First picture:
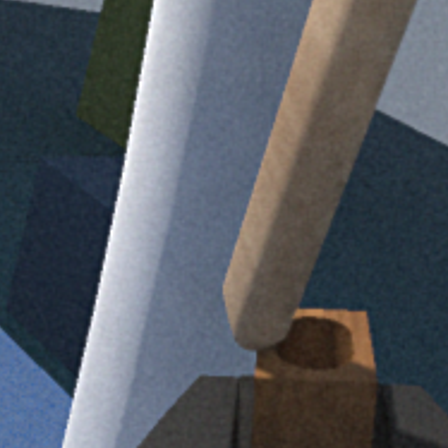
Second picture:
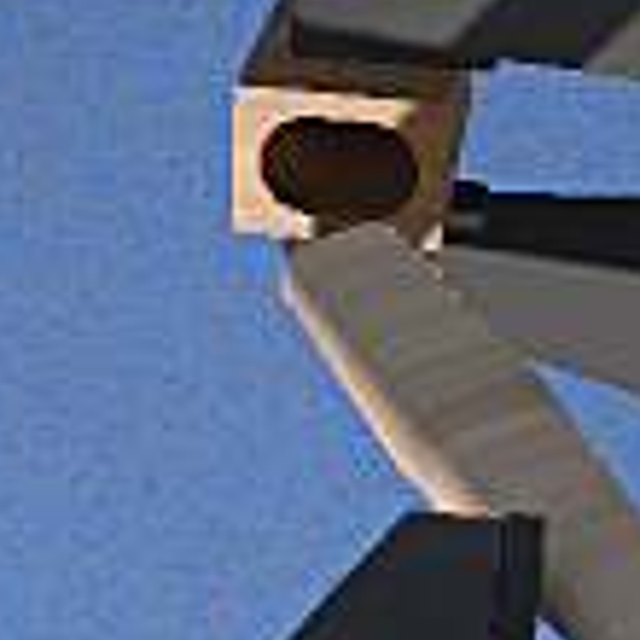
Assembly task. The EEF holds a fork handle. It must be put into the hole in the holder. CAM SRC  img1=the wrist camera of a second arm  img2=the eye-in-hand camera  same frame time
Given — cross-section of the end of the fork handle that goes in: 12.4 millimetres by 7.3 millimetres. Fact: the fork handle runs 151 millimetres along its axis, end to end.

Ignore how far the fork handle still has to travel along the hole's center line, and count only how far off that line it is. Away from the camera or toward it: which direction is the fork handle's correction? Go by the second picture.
Toward the camera.
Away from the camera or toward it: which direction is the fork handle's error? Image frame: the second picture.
Away from the camera.
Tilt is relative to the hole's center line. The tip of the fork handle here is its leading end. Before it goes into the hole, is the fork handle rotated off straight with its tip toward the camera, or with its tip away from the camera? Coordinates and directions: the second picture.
It's rotated with its tip away from the camera.
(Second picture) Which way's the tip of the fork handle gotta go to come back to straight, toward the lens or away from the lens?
Toward
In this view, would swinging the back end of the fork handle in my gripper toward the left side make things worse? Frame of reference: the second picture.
No
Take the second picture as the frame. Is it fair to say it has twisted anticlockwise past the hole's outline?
Yes
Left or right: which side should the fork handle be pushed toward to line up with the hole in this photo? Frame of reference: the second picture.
left
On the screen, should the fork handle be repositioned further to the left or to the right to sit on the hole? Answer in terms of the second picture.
It should be repositioned further to the left.
